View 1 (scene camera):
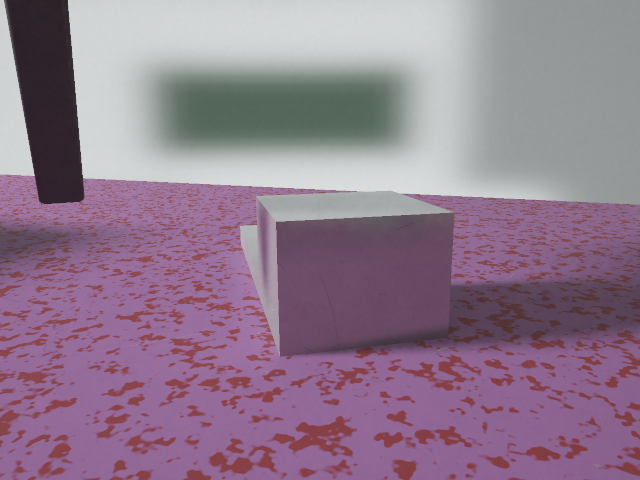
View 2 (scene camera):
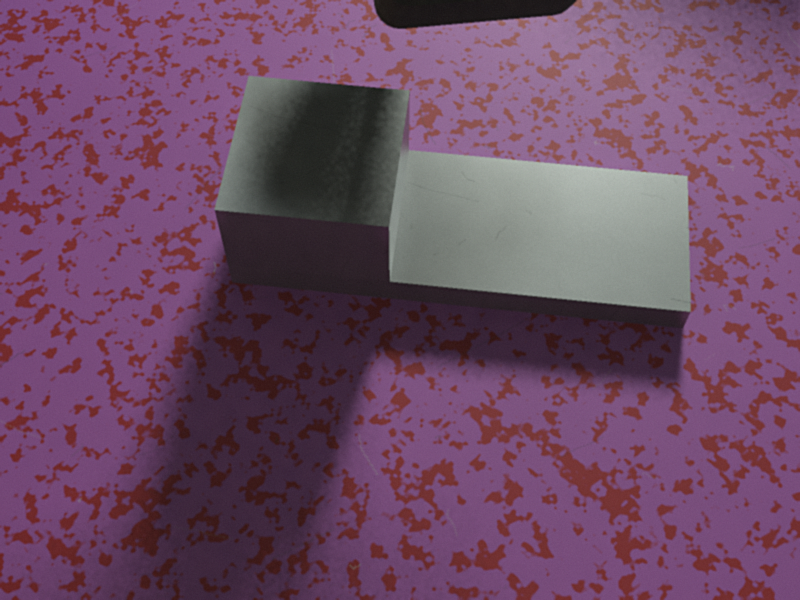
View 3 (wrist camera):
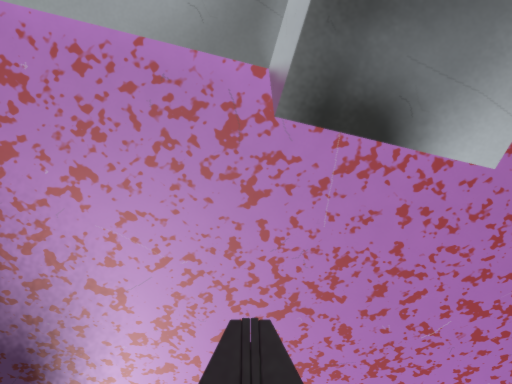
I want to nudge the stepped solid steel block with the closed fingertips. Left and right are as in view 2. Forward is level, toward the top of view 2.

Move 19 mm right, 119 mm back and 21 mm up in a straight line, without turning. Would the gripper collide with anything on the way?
No.
